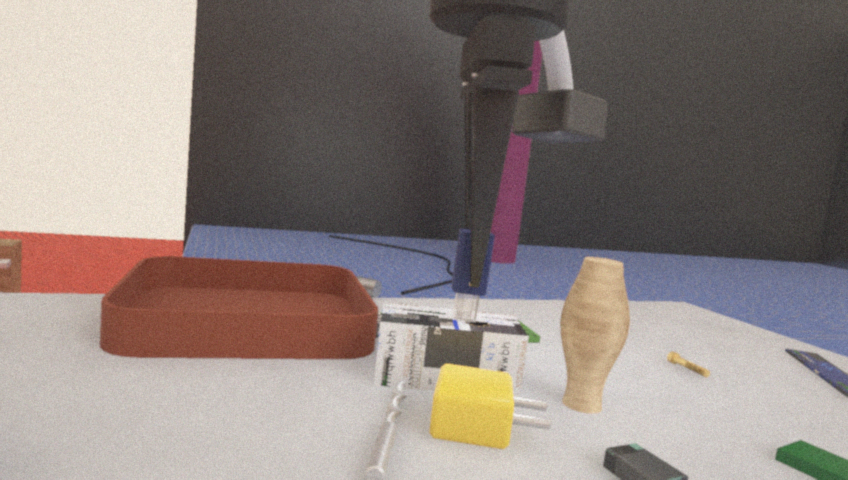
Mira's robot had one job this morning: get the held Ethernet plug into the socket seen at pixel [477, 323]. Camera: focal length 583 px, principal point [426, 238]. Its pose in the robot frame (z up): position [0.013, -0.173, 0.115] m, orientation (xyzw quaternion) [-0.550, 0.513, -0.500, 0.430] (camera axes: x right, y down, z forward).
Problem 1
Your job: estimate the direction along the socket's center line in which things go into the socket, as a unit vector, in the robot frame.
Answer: [0.00, 0.00, -1.00]

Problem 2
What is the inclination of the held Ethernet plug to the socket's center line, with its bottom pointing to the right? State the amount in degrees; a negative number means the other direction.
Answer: -1.5

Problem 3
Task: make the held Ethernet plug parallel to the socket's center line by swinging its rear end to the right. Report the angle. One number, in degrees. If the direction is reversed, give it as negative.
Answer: -1.5

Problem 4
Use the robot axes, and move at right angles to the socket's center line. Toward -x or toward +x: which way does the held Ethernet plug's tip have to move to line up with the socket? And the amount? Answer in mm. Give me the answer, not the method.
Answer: 0.2 mm +x

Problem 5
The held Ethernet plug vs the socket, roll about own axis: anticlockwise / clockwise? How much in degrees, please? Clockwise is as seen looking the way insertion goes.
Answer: 2.2° anticlockwise

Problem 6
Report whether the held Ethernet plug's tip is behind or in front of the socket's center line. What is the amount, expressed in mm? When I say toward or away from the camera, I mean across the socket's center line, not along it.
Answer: 1.1 mm in front

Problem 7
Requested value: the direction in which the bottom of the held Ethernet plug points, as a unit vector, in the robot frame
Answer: [0.00, 0.03, -1.00]

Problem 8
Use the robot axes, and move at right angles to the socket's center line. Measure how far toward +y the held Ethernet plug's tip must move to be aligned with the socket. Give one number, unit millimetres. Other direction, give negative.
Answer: -7.1

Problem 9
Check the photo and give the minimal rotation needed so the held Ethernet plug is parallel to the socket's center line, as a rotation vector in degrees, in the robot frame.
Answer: [-2, 0, 0]
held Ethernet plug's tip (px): [464, 319]
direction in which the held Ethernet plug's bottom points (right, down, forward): [-0.14, 0.98, 0.12]
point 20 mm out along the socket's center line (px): [481, 286]
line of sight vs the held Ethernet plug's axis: 75.6°
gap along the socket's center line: 1.2 mm
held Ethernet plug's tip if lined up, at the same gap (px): [477, 320]
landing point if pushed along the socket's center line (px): [463, 321]
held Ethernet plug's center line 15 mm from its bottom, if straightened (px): [467, 291]
